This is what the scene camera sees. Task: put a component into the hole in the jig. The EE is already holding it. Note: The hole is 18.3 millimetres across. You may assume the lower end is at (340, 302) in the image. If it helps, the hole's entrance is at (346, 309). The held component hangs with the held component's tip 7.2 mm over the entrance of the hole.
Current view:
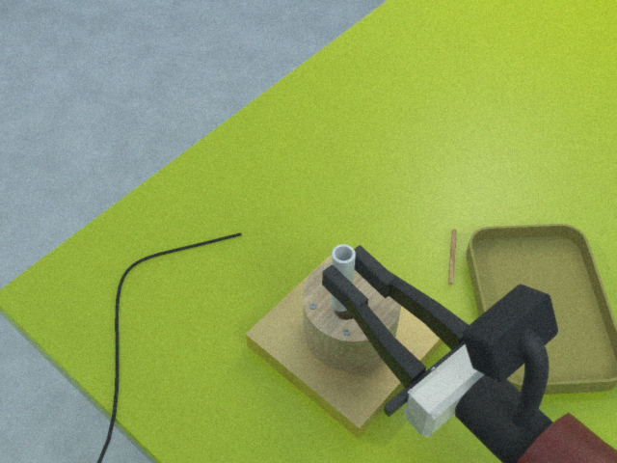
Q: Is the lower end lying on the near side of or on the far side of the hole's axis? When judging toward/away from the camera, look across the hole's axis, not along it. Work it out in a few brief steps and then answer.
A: Lower end at (340, 302), hole at (346, 309)
Gap along the axis ≈ 7.2 mm
Pushed straight in, it lands at (340, 306)
Its miss has a component of 2.4 px to the far side
Scale that way ≈ 1.02 px/mm
Offset = 2.4 / 1.02 = 2.4 mm
Answer: Far side
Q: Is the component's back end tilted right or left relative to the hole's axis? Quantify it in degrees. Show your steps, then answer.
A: Lower end at (340, 302)
50 mm back along its center line: (342, 267)
If it were straight, that would be at (342, 268)
The difference has a component of 0.0 px right
At about 1.27 px/mm, that's 0.0 / 1.27 = 0.0 mm
Its back end leans asin(0.0 / 50) = 0° that way
Answer: 0°
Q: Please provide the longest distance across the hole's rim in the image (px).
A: 22
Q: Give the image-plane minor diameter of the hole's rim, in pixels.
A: 19
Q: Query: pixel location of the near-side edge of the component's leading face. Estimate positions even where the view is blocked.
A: (340, 311)
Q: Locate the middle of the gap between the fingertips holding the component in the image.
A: (341, 264)
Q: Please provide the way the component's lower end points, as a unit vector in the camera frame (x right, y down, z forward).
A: [0.00, 0.62, 0.79]
